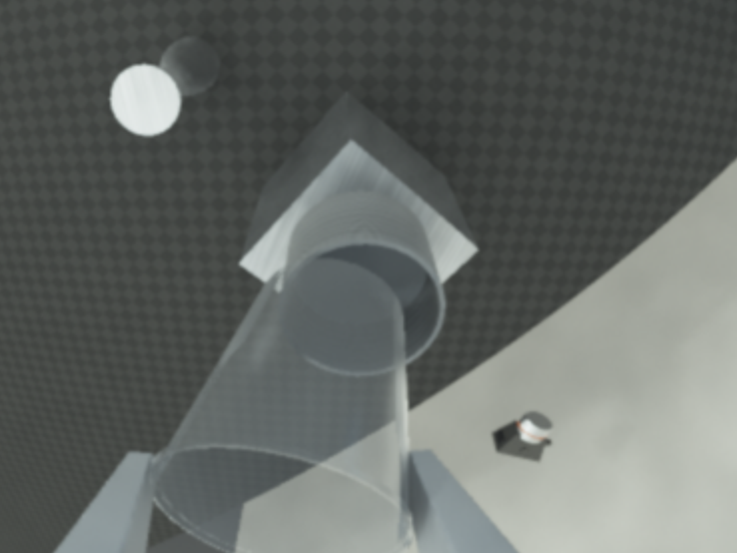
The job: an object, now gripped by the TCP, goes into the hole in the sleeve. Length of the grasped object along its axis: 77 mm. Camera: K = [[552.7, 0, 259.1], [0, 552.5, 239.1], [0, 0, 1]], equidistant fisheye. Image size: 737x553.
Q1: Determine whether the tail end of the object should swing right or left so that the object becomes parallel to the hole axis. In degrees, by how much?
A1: Right, 9°
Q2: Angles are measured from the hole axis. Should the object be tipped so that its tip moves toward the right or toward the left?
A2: Its tip should move toward the left.
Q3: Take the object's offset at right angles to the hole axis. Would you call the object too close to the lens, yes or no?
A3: Yes
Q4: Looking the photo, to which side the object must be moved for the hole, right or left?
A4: Right
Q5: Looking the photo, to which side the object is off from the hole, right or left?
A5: Left
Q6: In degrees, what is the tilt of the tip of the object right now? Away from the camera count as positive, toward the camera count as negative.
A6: -7°
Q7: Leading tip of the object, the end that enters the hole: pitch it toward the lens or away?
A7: Away
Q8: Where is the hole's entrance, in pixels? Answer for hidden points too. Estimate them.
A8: [362, 313]
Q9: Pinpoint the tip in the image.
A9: [329, 317]
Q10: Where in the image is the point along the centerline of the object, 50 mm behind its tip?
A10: [299, 437]
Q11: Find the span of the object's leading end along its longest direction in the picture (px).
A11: 146 px
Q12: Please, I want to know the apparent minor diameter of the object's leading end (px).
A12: 105 px
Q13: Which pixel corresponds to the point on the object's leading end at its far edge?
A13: [332, 366]
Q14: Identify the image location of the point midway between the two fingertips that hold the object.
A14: [280, 468]
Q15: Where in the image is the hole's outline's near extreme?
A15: [362, 244]
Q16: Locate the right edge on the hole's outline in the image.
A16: [439, 311]
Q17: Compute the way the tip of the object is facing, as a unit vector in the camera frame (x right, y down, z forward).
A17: [0.26, -0.57, 0.78]
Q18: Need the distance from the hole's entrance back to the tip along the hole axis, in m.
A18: 0.005 m
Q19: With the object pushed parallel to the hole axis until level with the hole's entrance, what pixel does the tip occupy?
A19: [330, 308]
